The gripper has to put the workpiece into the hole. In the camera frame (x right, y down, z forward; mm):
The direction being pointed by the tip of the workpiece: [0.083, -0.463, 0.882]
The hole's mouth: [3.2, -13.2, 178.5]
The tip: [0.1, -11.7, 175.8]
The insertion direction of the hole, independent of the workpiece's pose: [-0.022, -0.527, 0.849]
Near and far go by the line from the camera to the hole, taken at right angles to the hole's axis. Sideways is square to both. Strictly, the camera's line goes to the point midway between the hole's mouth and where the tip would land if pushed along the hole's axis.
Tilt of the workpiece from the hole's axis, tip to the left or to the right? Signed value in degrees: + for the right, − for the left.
6
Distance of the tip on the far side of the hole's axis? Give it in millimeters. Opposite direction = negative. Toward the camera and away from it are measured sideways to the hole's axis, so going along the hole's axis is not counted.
-0.4
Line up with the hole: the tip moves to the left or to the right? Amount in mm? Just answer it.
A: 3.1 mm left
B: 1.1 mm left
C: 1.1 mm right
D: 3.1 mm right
D
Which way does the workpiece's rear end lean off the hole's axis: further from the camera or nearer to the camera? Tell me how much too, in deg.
nearer, 4 degrees
